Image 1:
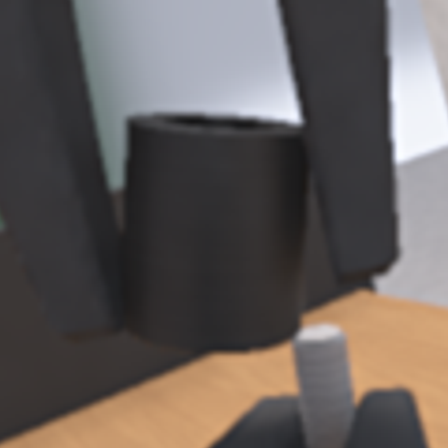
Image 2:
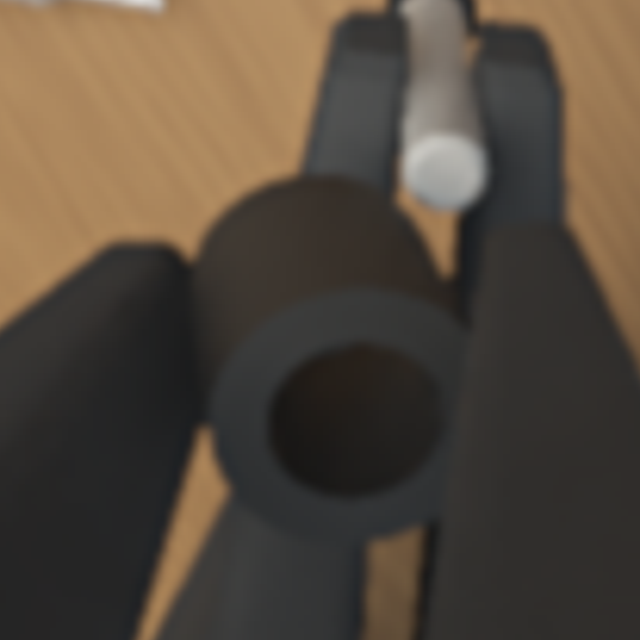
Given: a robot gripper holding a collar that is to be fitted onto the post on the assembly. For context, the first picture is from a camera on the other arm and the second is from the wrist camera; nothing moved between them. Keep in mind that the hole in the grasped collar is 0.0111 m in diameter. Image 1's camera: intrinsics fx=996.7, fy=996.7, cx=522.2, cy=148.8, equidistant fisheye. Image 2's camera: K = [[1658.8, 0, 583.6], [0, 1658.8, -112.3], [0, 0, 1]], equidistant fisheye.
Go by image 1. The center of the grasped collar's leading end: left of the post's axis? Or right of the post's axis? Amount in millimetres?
10.7 mm left
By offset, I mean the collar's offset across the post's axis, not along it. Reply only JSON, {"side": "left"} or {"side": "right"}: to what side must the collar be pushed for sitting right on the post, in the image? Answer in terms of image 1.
{"side": "right"}
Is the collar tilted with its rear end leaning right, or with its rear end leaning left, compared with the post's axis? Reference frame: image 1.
right
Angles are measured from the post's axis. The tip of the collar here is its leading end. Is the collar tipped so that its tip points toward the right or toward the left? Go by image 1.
Its tip points toward the left.
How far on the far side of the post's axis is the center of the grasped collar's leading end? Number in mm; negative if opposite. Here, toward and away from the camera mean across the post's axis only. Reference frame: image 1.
-5.5
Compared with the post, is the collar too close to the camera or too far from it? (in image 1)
Too close
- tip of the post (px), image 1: [317, 332]
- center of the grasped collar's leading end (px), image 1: [212, 326]
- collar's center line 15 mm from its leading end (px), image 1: [216, 176]
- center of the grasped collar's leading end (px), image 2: [311, 288]
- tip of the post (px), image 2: [445, 177]
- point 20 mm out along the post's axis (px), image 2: [456, 300]
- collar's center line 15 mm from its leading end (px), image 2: [343, 384]
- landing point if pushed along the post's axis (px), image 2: [314, 264]
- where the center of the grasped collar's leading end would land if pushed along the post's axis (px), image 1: [218, 364]
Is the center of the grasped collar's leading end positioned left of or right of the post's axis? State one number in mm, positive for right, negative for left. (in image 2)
-9.6
